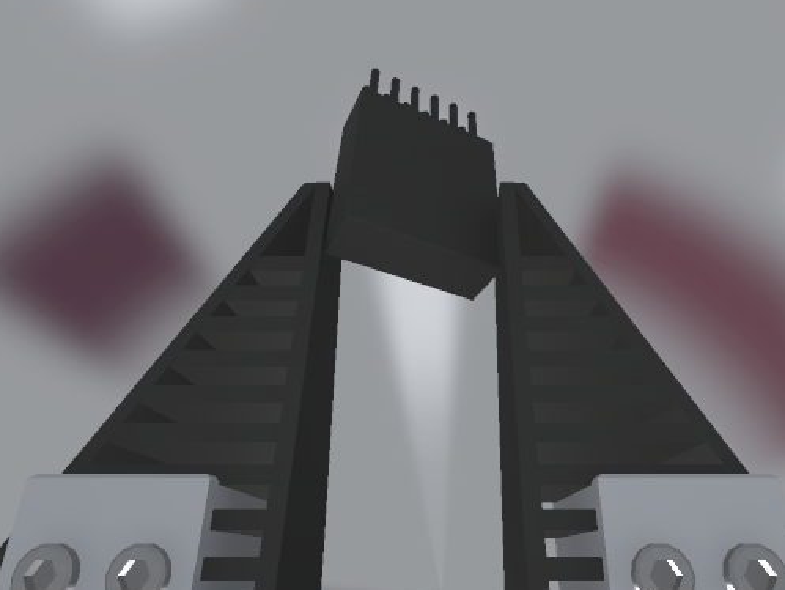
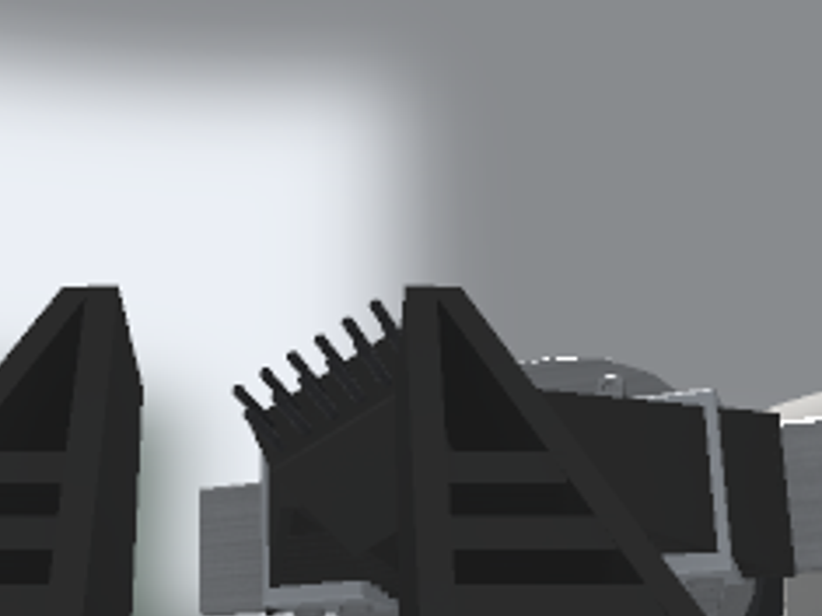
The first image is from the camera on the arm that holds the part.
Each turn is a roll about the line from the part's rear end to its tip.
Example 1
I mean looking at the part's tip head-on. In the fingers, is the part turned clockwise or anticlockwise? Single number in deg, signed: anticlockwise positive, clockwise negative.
28
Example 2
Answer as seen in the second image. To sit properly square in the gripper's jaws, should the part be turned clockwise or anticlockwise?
Clockwise
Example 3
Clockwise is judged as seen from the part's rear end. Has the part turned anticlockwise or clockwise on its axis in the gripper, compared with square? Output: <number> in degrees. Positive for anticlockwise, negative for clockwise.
-28
